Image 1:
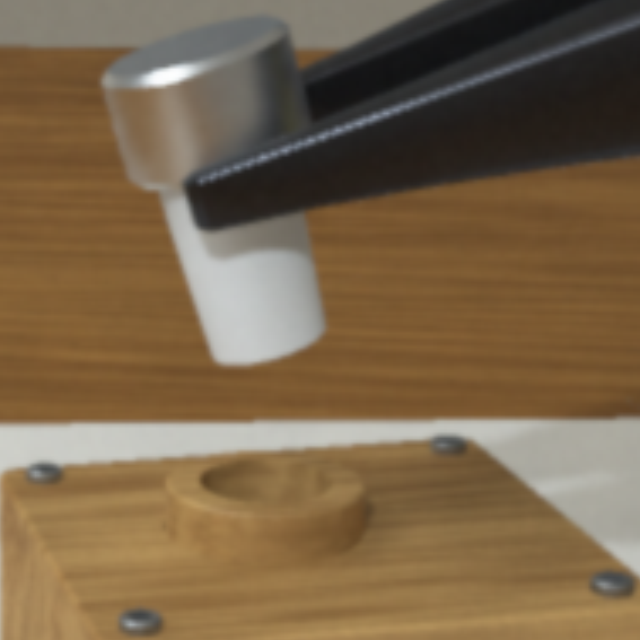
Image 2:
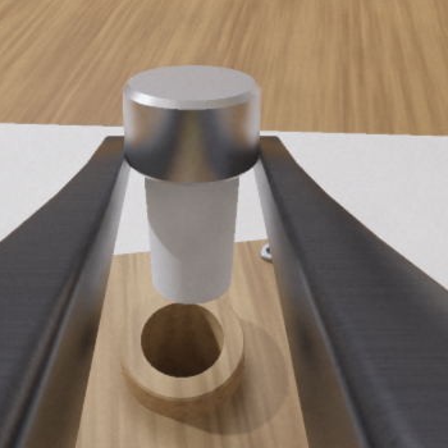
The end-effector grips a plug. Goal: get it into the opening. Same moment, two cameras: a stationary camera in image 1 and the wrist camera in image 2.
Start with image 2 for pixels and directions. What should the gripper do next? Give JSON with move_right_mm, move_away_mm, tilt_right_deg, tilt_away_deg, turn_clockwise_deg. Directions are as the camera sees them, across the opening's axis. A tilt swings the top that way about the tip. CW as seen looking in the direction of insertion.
{"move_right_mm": -1.9, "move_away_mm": 0.0, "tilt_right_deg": -1, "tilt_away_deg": -17, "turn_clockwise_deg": 0}
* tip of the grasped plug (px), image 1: (269, 340)
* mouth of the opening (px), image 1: (265, 481)
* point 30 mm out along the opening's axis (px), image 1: (277, 239)
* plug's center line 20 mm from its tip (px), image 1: (227, 182)
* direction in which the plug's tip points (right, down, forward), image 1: [0.30, 0.87, 0.39]
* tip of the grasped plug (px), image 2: (191, 279)
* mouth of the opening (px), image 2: (182, 337)
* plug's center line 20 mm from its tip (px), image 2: (191, 175)
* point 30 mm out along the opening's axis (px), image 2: (179, 228)
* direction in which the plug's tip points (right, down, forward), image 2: [0.00, 0.96, 0.29]
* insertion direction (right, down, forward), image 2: [0.00, 0.83, 0.55]
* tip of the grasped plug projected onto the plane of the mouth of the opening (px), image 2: (192, 337)
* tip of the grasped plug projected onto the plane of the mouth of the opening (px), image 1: (262, 476)
